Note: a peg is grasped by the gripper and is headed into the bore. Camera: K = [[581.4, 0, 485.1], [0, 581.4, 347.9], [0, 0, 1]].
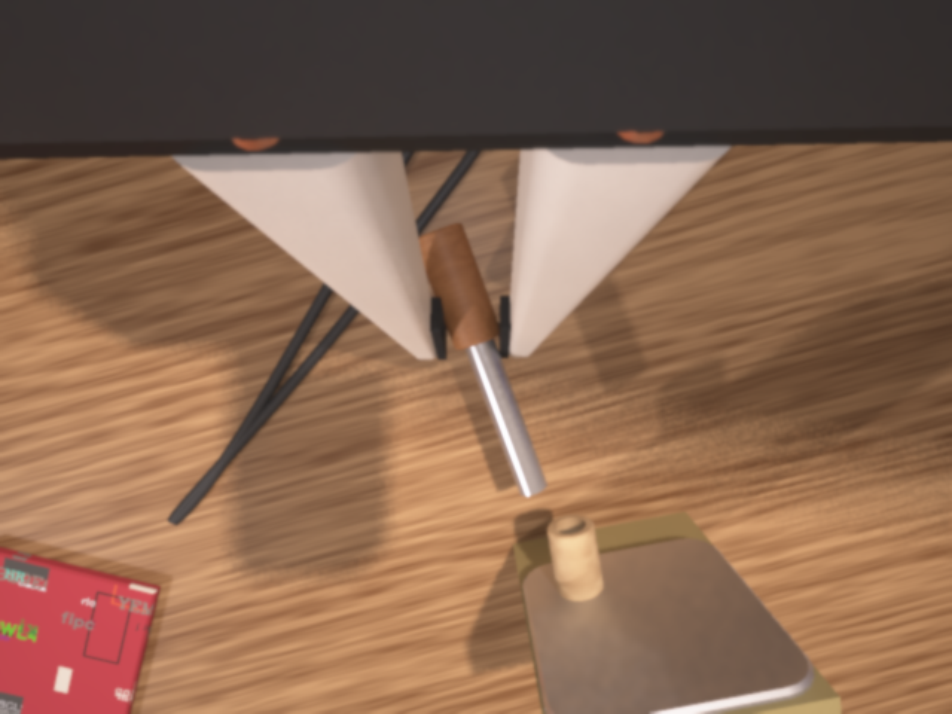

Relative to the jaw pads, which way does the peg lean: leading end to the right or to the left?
Right

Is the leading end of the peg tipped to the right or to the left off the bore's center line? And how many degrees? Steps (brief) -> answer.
Leading end at [533, 488]
50 mm back along its center line: [458, 286]
If it were straight, that would be at [496, 276]
The difference has a component of 39.8 px to the left
At about 4.54 px/mm, that's 39.8 / 4.54 = 8.8 mm
Its back end leans asin(8.8 / 50) = 10° that way, so its leading end points to the right
=> 10 degrees right

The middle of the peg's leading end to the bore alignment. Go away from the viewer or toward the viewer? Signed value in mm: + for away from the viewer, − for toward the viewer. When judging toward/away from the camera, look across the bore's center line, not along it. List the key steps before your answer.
Leading end at [533, 488], bore at [570, 525]
Gap along the axis ≈ 7.2 mm
Pushed straight in, it lands at [538, 516]
Its miss has a component of 13.8 px away from the viewer
Scale that way ≈ 2.13 px/mm
Offset = 13.8 / 2.13 = 6.5 mm
=> -6.5

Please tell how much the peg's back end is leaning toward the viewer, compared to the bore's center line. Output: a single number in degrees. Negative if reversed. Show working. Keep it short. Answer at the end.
If it were straight, the peg would be seen about 65° from end-on
It's seen about 67° from end-on
Its back end leans 67 - 65 = 2° away from the viewer, so its leading end points toward the viewer
=> -2

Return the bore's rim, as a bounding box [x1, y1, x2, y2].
[554, 517, 585, 533]

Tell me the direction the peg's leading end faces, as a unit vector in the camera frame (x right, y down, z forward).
[0.35, 0.93, 0.14]

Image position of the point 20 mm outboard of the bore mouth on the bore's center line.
[556, 442]

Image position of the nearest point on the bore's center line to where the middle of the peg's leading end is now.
[565, 496]

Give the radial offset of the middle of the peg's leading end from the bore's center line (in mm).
9.4
